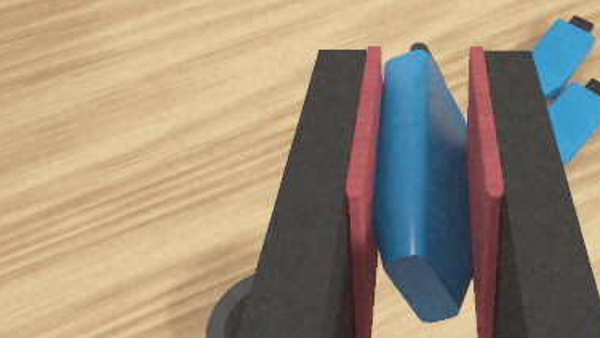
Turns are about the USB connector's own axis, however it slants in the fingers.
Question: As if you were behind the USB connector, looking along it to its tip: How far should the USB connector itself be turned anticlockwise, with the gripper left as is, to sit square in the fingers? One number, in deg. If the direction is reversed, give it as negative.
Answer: -24
